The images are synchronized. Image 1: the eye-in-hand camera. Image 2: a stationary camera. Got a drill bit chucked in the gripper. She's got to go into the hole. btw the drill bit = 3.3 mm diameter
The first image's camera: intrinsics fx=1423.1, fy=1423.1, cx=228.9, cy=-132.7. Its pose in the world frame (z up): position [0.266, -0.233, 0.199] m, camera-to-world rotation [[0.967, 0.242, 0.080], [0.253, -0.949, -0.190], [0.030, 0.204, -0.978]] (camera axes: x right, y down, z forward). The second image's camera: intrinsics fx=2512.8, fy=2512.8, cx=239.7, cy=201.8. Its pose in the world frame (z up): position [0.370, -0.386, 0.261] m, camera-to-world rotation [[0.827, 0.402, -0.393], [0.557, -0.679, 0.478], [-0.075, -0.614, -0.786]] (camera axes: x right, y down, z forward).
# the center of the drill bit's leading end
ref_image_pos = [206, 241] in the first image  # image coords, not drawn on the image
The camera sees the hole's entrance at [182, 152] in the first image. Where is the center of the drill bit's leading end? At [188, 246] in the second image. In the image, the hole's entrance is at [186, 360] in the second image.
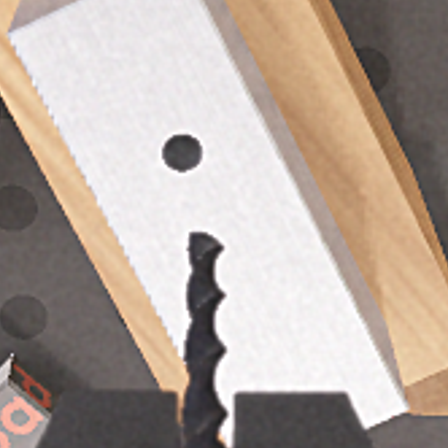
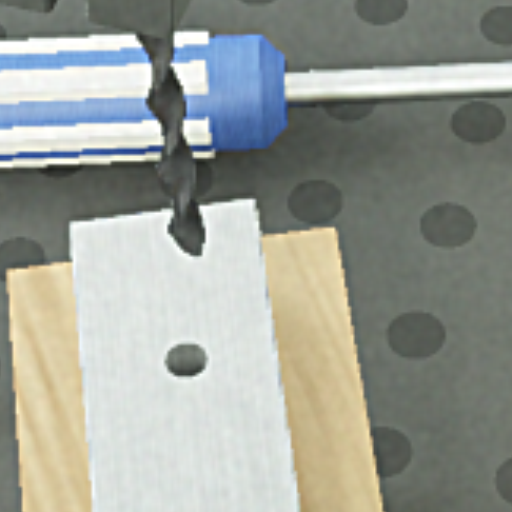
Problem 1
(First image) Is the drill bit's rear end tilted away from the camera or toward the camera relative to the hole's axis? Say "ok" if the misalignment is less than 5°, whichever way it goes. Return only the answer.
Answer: ok

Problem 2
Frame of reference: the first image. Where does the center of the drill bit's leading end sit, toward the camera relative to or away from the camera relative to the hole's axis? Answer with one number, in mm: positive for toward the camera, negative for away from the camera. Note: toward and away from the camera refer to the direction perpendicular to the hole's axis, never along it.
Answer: 0
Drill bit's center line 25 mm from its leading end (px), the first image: [205, 404]
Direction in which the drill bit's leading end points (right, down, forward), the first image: [-0.01, -0.18, 0.98]
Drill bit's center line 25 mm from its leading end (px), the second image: [157, 52]
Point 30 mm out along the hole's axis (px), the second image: [153, 158]
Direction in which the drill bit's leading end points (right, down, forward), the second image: [0.08, 0.63, 0.77]
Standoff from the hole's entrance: 19 mm
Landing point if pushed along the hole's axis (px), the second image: [207, 366]
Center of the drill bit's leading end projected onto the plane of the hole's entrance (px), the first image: [203, 153]

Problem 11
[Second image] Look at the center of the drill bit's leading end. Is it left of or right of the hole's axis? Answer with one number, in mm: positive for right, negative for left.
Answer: 2

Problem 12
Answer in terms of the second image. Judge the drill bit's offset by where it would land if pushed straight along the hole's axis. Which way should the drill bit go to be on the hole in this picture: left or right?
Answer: left
